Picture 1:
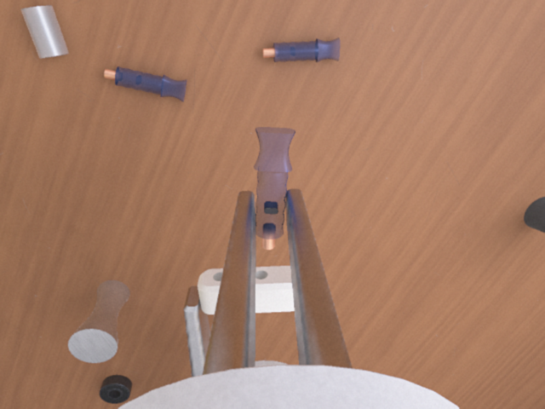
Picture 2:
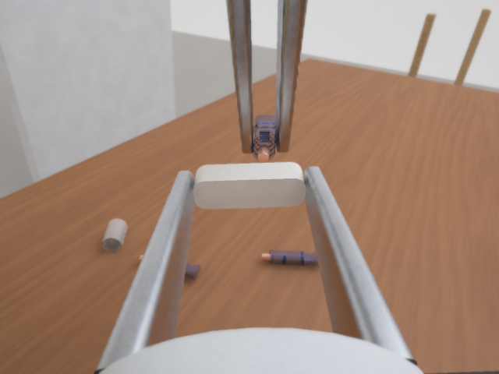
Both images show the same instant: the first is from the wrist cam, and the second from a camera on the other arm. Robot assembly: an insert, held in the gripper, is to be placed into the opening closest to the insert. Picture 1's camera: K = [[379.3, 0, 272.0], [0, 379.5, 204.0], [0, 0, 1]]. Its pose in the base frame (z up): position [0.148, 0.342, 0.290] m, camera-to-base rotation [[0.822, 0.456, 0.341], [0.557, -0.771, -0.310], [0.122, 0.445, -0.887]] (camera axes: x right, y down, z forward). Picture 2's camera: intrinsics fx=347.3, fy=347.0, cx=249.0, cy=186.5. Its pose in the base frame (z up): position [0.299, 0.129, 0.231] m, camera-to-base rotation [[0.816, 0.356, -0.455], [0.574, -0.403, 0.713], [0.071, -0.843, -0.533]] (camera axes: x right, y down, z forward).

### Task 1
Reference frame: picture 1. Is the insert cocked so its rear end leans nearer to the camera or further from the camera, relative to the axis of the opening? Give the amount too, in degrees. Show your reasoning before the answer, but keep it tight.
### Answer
If it were straight, the insert would be seen about 54° from end-on
It's seen about 57° from end-on
Its rear end leans 57 - 54 = 3° further from the camera, so its tip points nearer to the camera
=> 3 degrees further
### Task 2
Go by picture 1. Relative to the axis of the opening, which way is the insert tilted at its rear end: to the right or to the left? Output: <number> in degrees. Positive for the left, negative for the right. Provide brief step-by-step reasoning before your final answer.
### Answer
Tip at (268, 246)
50 mm back along its center line: (274, 139)
If it were straight, that would be at (263, 141)
The difference has a component of 12.1 px to the right
At about 2.55 px/mm, that's 12.1 / 2.55 = 4.7 mm
Its rear end leans asin(4.7 / 50) = 5° that way, so its tip points to the left
=> -5
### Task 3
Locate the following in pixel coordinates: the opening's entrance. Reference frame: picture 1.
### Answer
(261, 274)
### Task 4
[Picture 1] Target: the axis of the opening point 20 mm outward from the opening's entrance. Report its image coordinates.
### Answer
(258, 240)
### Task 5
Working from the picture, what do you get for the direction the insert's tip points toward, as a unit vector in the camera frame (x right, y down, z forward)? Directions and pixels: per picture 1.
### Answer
[-0.06, 0.89, 0.45]
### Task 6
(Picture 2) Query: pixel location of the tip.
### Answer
(263, 157)
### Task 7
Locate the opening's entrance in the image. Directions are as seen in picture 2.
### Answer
(257, 175)
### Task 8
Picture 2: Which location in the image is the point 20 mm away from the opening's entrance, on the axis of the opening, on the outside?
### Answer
(255, 155)
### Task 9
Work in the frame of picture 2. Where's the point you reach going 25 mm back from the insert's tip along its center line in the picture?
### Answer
(265, 138)
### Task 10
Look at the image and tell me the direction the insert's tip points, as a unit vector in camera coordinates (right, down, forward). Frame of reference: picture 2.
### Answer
[-0.08, 0.53, -0.84]
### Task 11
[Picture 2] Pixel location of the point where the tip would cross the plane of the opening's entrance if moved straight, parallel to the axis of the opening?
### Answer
(265, 174)
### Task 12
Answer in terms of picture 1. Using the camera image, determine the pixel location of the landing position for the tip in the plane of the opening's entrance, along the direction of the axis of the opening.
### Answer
(269, 274)
